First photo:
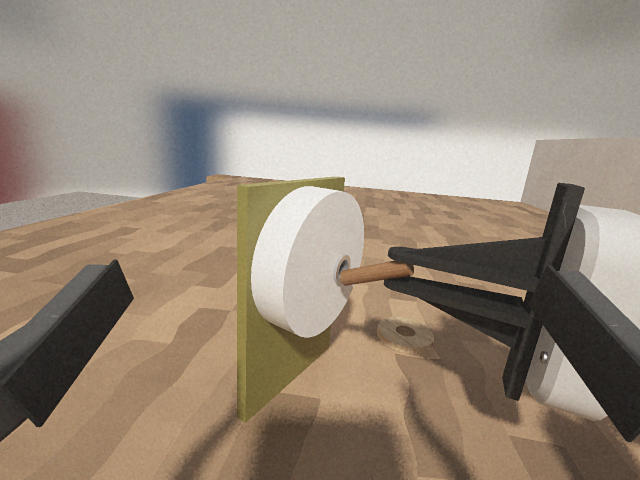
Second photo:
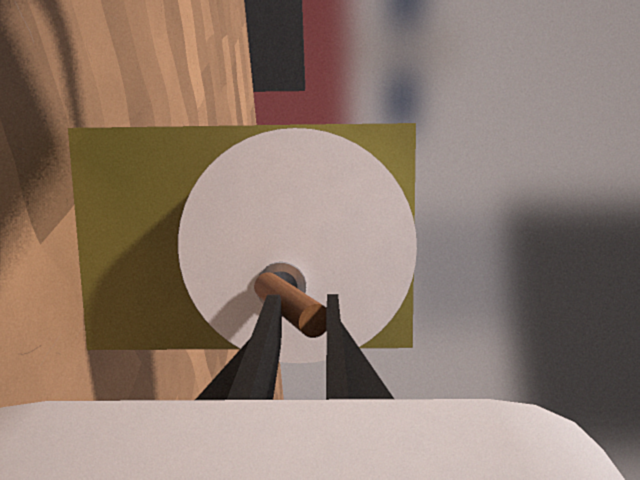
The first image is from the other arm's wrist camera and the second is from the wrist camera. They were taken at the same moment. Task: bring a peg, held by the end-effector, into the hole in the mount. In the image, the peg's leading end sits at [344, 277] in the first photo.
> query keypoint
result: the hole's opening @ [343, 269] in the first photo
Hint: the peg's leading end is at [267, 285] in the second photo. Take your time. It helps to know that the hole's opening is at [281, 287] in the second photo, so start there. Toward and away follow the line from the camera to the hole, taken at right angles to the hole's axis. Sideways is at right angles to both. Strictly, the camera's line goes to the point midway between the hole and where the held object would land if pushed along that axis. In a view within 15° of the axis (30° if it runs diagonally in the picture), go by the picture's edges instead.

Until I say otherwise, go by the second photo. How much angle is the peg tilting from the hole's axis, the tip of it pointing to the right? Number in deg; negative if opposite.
-22.9

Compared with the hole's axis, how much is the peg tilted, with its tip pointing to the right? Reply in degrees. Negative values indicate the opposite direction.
-22.9

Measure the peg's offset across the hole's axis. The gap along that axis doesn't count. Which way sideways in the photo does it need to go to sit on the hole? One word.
right

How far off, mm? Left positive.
4 mm

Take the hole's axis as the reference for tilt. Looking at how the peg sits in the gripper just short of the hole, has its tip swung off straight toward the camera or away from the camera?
Its tip has swung 11.4° away from the camera.

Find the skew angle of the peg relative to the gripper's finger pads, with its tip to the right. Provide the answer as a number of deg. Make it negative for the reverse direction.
-25.4
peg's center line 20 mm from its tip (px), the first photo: [375, 272]
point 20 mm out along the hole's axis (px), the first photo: [375, 278]
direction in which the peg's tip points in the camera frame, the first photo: [-0.78, 0.21, 0.58]
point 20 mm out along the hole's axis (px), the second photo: [274, 305]
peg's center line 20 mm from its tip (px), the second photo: [288, 301]
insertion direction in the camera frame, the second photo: [0.01, -0.14, 0.99]
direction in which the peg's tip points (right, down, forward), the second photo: [-0.42, -0.12, 0.90]
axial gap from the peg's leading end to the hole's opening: 2 mm
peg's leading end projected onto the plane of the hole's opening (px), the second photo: [268, 284]
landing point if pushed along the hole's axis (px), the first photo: [341, 276]
